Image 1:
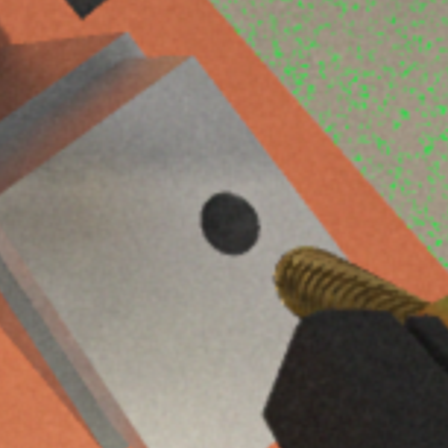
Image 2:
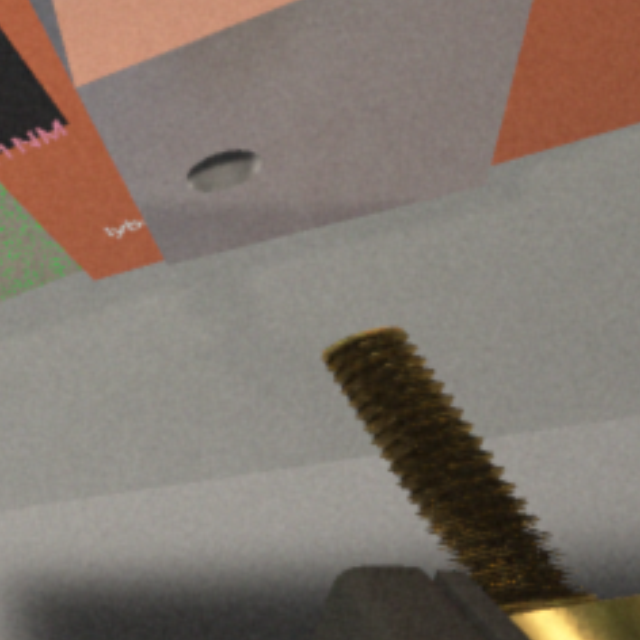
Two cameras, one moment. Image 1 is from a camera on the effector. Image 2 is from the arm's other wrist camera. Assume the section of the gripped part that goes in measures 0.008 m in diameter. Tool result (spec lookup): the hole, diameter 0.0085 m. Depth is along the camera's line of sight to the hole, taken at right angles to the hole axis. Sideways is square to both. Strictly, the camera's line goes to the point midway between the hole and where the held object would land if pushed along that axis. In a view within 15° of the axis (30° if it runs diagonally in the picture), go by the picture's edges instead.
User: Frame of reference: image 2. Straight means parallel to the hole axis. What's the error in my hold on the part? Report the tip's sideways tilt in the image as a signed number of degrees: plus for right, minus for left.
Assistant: -8°
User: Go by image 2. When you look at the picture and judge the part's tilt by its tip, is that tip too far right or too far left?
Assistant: The tip is too far left.
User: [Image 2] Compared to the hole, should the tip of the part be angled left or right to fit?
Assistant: Right.
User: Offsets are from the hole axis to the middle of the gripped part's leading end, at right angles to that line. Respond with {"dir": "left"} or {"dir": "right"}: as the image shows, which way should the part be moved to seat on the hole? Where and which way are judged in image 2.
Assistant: {"dir": "left"}
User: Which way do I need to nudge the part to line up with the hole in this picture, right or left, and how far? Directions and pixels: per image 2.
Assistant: Left, 5.6 mm
